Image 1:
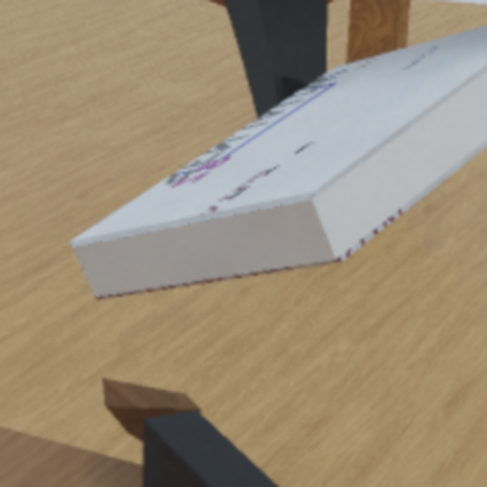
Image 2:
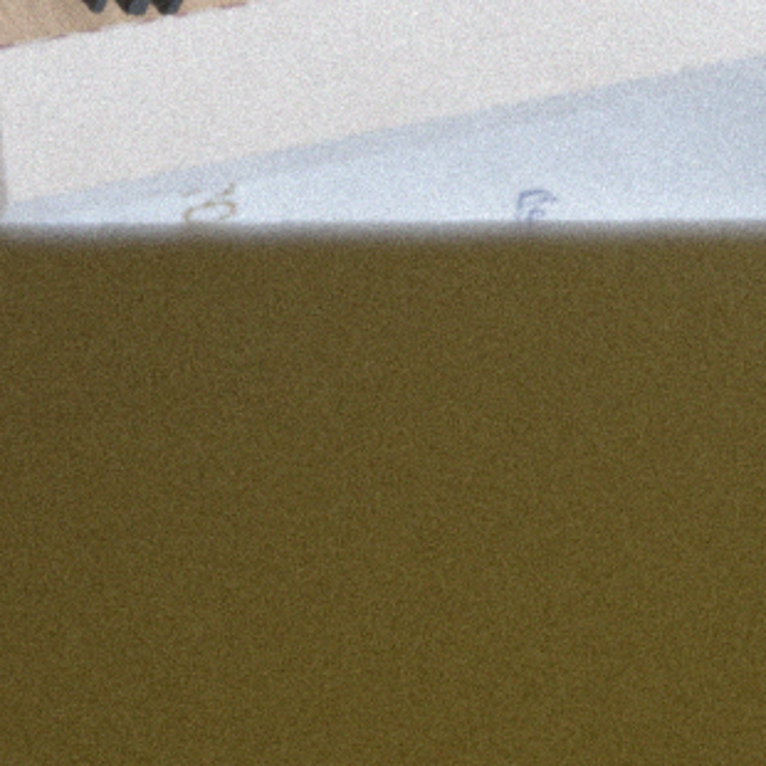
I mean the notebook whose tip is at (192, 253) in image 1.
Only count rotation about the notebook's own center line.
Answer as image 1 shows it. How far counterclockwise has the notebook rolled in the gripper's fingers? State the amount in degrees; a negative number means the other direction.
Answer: -15
